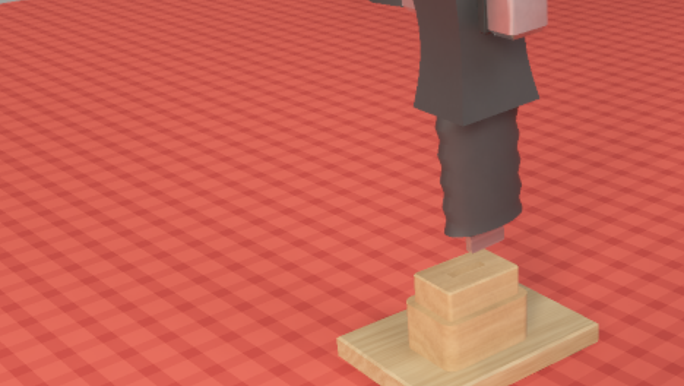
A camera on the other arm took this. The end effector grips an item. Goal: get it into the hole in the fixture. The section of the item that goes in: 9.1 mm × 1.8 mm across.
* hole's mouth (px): (466, 269)
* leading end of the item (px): (485, 245)
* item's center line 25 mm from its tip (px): (478, 134)
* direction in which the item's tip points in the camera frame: [0.06, 0.85, 0.52]
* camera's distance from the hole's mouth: 23.4 cm
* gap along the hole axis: 12 mm
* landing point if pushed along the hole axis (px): (486, 294)
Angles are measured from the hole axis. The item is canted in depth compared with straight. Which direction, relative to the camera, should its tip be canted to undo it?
Toward the camera
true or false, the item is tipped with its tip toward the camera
false
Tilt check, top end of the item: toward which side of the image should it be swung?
Right
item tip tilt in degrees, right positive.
2
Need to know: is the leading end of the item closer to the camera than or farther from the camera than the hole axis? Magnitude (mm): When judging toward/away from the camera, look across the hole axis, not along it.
12 mm closer
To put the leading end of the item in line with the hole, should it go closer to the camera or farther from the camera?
farther
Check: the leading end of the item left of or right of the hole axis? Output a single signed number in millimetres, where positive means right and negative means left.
4
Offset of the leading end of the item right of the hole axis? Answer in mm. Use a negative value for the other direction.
4
